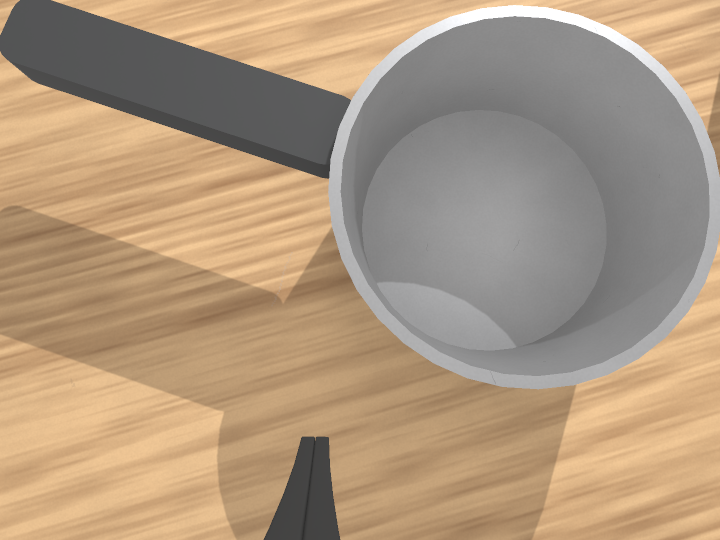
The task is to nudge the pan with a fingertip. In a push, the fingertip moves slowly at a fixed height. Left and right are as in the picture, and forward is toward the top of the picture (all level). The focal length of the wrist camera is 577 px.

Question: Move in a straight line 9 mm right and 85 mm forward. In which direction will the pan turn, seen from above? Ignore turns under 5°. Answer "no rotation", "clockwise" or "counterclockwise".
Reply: clockwise

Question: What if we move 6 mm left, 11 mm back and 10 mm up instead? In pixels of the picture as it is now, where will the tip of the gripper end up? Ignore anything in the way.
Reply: (290, 510)

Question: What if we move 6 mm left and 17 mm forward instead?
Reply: (295, 392)

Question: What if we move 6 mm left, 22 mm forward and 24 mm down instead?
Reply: (301, 371)

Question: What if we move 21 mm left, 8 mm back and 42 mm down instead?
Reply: (263, 458)

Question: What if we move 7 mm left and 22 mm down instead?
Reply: (296, 444)
